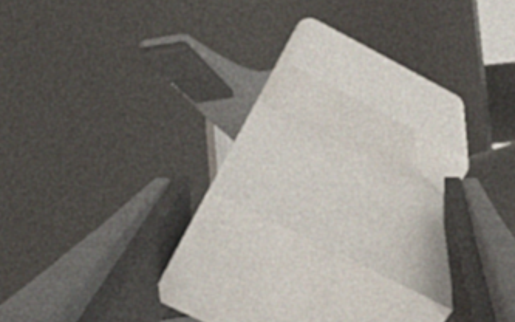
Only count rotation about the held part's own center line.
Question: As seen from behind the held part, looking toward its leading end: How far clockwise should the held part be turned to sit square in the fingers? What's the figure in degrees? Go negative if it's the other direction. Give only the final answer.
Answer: -28.7
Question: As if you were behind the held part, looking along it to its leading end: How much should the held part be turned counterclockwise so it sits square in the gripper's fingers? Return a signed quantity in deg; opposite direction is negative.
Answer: 28.7
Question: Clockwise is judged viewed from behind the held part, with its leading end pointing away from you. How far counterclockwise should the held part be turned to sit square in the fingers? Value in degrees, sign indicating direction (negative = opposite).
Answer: 28.7
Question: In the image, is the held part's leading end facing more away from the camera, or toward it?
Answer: Away
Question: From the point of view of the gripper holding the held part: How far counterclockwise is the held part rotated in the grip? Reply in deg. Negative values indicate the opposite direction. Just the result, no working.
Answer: -28.7
